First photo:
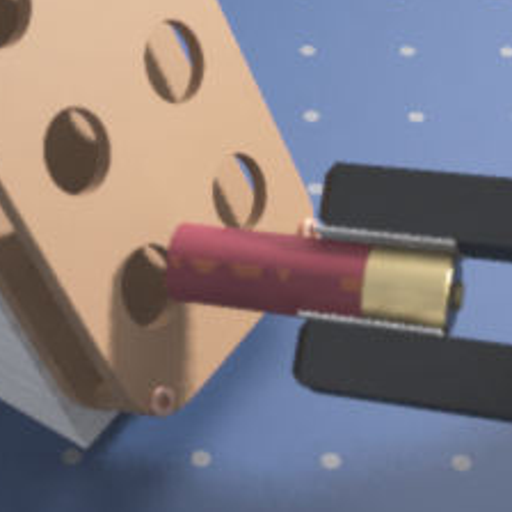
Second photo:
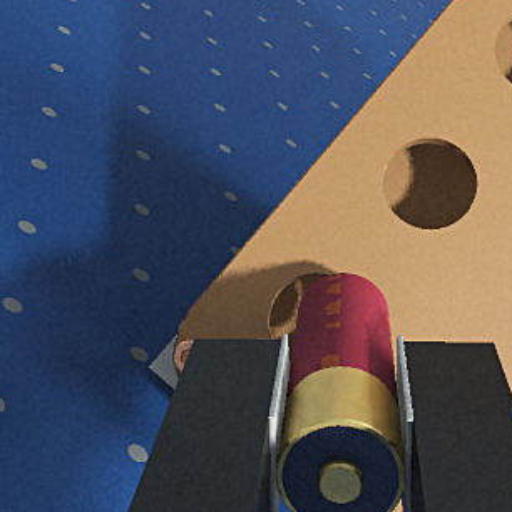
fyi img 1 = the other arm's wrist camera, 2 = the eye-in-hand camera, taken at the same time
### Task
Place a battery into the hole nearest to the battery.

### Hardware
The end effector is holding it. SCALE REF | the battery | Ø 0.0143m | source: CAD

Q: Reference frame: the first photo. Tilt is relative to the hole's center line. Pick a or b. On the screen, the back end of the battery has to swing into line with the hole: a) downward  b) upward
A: b
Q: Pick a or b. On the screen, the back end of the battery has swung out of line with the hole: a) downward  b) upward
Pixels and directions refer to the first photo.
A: a
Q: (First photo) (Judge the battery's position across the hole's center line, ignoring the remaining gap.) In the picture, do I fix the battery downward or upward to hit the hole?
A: Fix it downward in the picture.
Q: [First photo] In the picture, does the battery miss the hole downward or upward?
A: It misses upward in the picture.
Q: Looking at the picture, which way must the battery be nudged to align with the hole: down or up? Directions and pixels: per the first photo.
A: Down
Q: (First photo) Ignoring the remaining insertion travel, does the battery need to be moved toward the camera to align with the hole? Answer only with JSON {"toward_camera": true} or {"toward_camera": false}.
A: {"toward_camera": true}
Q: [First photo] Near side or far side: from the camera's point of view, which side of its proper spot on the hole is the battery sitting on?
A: Far side
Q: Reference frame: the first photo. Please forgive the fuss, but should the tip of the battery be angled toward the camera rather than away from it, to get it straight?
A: No
